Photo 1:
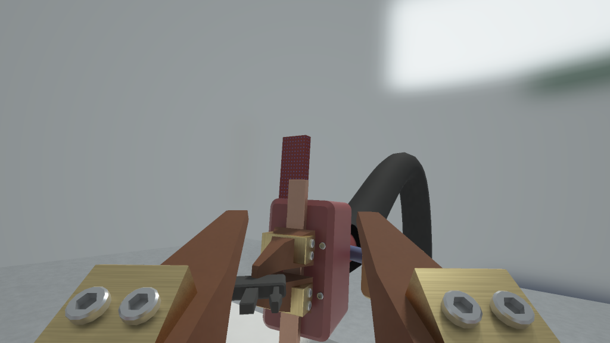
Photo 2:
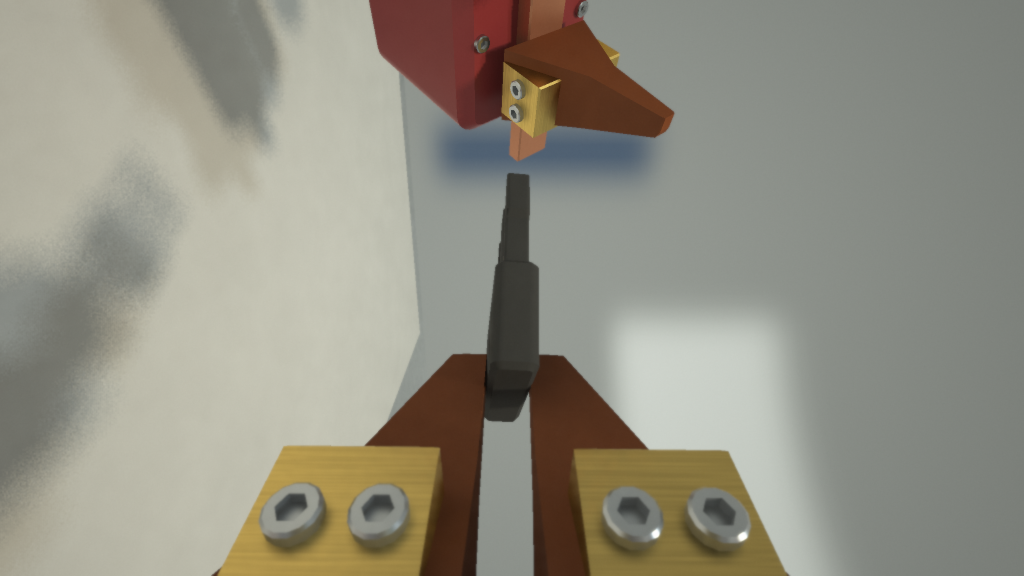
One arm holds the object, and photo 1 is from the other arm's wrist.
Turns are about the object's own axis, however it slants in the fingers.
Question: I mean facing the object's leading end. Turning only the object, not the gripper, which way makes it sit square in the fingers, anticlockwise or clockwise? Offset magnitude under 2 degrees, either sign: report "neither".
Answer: Clockwise
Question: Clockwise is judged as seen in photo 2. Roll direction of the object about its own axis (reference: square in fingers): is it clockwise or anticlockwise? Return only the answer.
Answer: Clockwise
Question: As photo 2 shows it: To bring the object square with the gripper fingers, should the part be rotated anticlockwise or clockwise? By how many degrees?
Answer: Anticlockwise, 5 degrees
